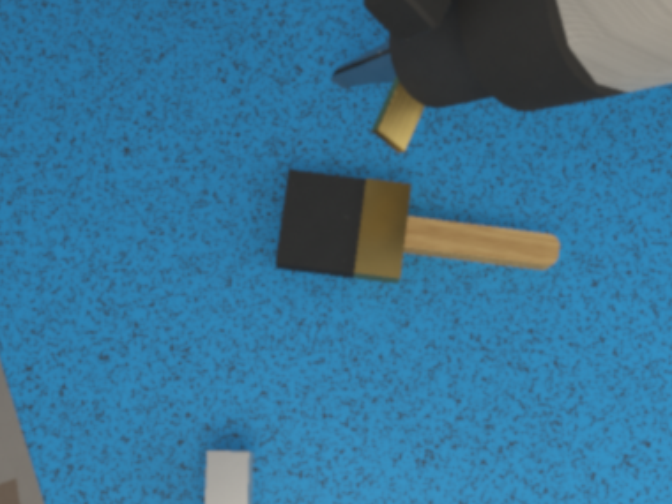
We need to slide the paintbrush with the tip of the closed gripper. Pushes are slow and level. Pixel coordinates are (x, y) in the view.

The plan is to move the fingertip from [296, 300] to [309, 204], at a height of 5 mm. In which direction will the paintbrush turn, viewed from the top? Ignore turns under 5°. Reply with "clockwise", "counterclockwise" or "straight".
clockwise
